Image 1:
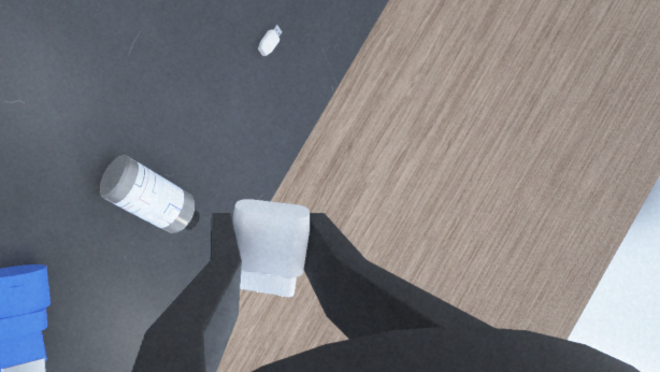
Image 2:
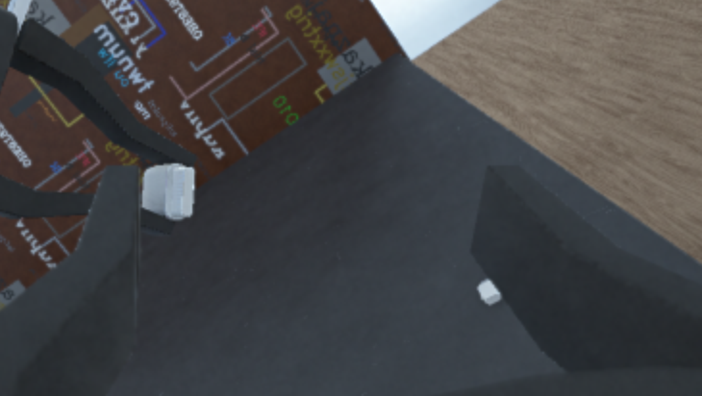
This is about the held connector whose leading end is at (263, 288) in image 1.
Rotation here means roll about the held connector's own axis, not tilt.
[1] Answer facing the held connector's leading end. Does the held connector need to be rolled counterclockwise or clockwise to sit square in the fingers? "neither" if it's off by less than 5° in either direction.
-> Clockwise
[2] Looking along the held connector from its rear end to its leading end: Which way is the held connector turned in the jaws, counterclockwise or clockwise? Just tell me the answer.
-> Clockwise
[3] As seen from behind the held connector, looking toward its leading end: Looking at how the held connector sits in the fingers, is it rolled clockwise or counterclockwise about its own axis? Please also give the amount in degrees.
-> Clockwise, 17°
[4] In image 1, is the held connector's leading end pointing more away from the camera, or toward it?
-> Away
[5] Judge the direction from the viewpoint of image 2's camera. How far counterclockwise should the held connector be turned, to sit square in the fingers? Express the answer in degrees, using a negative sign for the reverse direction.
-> -17
